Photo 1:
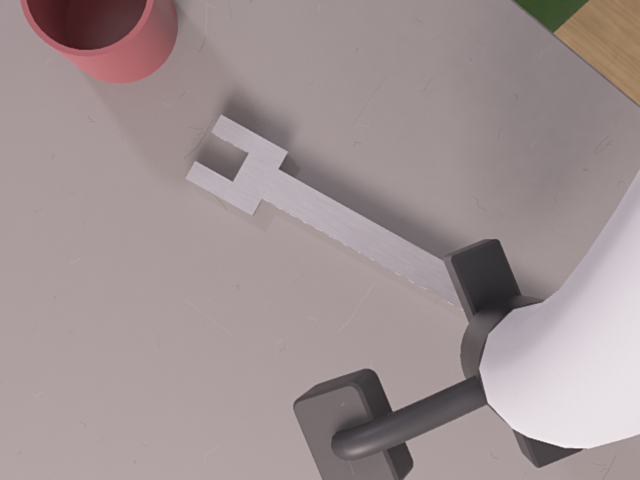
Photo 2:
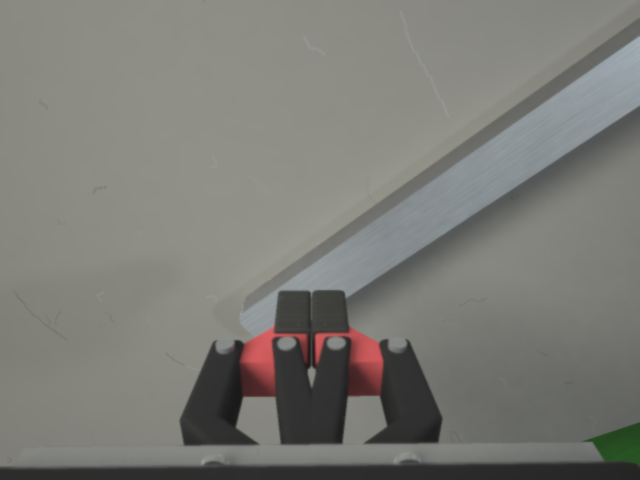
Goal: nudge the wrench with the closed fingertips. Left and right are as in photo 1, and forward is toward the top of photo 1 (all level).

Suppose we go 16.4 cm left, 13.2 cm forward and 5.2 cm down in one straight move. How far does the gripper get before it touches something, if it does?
About 18.4 cm
